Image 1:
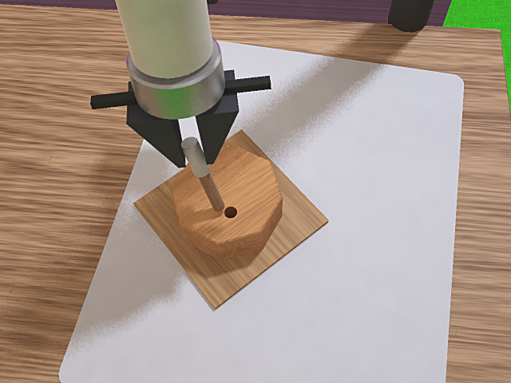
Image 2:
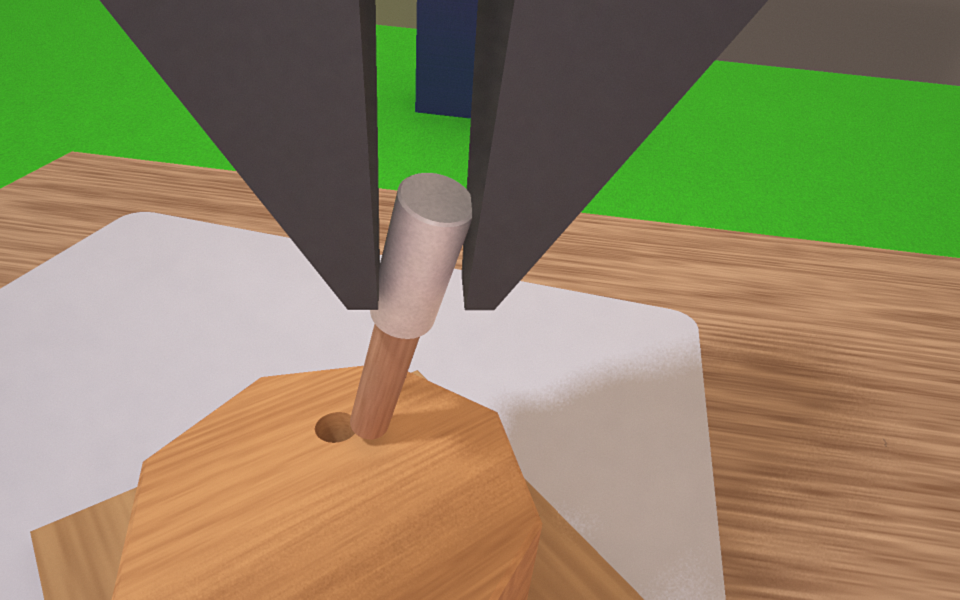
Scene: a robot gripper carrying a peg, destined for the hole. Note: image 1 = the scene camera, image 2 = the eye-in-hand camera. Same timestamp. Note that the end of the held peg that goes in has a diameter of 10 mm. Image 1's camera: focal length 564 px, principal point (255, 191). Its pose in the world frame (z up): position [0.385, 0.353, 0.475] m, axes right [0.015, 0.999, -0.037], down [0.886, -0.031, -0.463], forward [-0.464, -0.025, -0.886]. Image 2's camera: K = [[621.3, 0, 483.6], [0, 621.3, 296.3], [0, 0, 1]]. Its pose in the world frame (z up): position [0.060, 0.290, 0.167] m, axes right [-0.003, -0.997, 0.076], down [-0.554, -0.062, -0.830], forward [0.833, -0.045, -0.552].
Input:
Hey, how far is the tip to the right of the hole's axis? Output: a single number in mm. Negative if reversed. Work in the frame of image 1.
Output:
-8
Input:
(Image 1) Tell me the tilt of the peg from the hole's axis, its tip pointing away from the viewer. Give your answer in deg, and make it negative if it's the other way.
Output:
-16
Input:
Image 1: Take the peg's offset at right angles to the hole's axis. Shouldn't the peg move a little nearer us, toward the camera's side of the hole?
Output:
Yes
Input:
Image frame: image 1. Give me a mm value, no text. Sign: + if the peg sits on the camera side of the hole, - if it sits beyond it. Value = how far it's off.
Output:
-4
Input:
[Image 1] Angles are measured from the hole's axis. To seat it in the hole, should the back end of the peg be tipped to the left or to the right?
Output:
right
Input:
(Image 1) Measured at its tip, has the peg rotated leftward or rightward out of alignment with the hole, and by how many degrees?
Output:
Rightward, 9°
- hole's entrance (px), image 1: (230, 212)
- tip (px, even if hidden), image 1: (219, 208)
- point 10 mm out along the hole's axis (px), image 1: (229, 207)
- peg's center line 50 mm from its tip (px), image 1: (200, 168)
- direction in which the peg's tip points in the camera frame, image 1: [0.25, 0.65, 0.72]
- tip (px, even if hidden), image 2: (368, 424)
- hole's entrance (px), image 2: (336, 426)
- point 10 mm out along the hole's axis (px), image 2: (334, 399)
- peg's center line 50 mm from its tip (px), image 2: (405, 301)
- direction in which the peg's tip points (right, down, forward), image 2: [-0.28, 0.64, 0.71]
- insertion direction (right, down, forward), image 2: [-0.08, 0.83, 0.55]
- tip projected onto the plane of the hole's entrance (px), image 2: (369, 435)
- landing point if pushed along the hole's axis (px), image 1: (220, 210)
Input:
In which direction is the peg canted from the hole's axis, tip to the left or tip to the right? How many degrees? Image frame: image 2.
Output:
left, 9 deg
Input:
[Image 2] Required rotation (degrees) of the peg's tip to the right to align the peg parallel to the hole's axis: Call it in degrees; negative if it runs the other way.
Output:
+9
